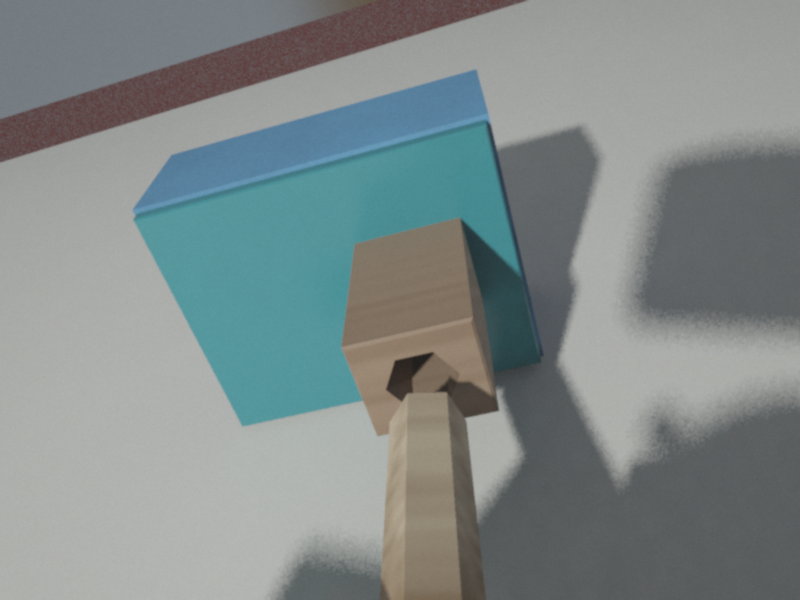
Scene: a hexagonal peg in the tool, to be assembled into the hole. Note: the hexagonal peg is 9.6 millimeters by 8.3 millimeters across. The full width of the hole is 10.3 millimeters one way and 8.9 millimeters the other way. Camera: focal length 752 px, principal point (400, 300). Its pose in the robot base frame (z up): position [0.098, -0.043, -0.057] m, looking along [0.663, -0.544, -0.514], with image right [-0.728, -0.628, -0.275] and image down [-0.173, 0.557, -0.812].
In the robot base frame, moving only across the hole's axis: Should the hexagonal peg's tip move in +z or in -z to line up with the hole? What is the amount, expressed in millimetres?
+z, 1 mm
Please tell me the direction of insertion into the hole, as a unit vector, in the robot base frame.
[0.65, -0.76, 0.00]
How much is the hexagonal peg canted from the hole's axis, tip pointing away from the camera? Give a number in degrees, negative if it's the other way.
+8.0
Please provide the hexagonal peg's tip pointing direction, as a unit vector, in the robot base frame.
[0.66, -0.74, -0.14]
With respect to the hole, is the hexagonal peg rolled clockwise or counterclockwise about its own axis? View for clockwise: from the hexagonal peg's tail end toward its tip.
Clockwise
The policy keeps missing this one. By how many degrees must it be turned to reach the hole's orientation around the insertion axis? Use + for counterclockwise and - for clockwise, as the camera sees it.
13.6°
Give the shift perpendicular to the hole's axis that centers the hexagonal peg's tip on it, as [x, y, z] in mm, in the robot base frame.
[0.3, 0.3, 0.5]
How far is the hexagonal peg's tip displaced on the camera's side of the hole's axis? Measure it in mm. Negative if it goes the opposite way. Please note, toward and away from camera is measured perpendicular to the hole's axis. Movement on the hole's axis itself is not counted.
0
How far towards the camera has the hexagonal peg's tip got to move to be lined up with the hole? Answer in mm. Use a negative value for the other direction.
0
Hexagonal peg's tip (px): (428, 421)
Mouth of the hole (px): (422, 381)
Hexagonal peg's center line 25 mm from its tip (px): (431, 569)
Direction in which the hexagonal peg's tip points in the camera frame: [0.02, -0.42, 0.91]
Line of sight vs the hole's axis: 38.7°
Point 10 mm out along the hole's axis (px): (423, 433)
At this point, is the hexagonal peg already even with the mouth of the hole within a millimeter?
No
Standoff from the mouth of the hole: 7 mm
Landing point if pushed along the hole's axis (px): (426, 384)
